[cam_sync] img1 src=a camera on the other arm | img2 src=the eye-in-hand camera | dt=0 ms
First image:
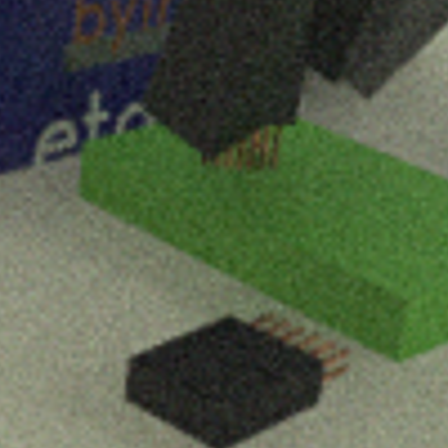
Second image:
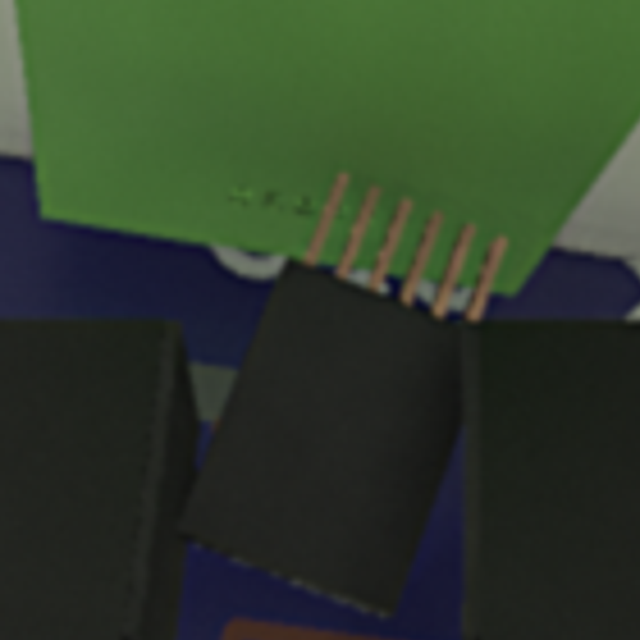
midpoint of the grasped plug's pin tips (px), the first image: (238, 167)
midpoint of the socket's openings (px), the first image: (226, 149)
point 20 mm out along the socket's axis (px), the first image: (238, 33)
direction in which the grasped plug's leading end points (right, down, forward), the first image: [-0.16, 0.99, 0.06]
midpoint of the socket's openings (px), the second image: (320, 210)
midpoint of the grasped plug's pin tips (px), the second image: (420, 210)
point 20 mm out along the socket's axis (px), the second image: (279, 460)
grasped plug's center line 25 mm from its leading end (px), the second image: (297, 531)
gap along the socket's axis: 1.7 mm
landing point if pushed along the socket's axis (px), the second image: (423, 188)
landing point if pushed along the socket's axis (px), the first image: (237, 177)

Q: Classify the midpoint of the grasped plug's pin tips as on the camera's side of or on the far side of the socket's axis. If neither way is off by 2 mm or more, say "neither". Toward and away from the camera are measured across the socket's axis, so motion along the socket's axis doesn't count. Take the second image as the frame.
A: camera's side

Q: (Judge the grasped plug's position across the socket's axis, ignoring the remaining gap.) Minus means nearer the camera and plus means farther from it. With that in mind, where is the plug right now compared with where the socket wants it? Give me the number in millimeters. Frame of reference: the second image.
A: -8.8 mm

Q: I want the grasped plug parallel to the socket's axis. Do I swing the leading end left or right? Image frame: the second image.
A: left

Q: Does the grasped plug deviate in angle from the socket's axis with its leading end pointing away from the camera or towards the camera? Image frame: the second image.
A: towards

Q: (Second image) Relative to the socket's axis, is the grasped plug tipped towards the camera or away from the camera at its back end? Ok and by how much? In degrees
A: away, 5°

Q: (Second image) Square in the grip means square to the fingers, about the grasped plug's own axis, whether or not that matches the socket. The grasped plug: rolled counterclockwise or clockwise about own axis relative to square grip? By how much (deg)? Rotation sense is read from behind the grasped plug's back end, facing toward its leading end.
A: clockwise, 11°

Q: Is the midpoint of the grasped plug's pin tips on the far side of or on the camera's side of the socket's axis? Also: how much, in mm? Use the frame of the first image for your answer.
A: camera's side, 11.4 mm

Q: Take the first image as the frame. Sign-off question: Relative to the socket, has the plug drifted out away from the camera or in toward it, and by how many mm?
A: In toward the camera, 11.4 mm
